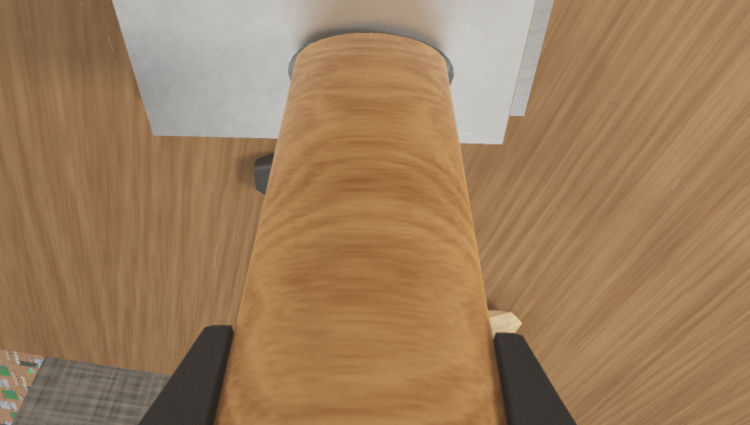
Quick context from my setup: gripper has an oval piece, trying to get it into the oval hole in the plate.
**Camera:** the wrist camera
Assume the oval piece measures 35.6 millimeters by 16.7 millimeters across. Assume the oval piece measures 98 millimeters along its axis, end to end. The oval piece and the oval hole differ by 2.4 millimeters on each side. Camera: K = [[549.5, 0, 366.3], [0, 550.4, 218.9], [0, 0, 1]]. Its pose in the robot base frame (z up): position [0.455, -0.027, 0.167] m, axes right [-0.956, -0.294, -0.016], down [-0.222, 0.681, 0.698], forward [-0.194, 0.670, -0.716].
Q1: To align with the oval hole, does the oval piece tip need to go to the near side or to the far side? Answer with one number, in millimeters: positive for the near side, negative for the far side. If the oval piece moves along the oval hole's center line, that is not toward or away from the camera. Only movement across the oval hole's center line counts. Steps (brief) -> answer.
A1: Tip at (370, 66), oval hole at (370, 74)
Gap along the axis ≈ 2.7 mm
Pushed straight in, it lands at (370, 60)
Its miss has a component of 13.2 px to the near side
Scale that way ≈ 3.77 px/mm
Offset = 13.2 / 3.77 = 3.5 mm
Final answer: -3.5

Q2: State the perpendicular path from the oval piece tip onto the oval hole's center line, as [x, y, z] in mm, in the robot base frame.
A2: [-1.1, 3.3, 0.0]

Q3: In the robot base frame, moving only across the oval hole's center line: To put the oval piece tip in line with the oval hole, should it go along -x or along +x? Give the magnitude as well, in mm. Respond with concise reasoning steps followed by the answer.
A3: Move right ≈ 0.1 mm, along [-0.96, -0.28, 0.00]
Move to the far side ≈ 3.5 mm, along [-0.28, 0.96, 0.00]
x: 0.1 × -0.96 + 3.5 × -0.28 = -1.1 mm
Final answer: -x, 1.1 mm

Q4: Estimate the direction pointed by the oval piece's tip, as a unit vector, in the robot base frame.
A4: [0.00, 0.00, -1.00]

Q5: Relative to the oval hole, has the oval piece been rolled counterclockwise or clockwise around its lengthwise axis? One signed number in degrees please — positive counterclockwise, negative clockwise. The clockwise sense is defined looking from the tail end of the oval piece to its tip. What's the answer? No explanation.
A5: 0

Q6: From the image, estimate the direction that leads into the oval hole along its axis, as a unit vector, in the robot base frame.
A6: [0.00, 0.00, -1.00]

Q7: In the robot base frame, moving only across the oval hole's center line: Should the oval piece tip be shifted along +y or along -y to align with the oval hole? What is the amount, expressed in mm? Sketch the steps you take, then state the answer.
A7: Move right ≈ 0.1 mm, along [-0.96, -0.28, 0.00]
Move to the far side ≈ 3.5 mm, along [-0.28, 0.96, 0.00]
y: 0.1 × -0.28 + 3.5 × 0.96 = 3.3 mm
Final answer: +y, 3.3 mm

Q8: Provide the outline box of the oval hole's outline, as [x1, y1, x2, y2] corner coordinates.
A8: [288, 32, 453, 111]

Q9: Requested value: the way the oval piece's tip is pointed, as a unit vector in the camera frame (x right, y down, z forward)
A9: [0.02, -0.70, 0.71]

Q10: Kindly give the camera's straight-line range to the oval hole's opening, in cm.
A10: 13.8 cm

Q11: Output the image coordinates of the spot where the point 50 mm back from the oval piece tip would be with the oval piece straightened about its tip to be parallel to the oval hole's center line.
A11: (367, 213)

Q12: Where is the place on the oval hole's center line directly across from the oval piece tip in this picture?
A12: (370, 79)

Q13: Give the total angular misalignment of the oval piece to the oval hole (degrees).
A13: 0 degrees
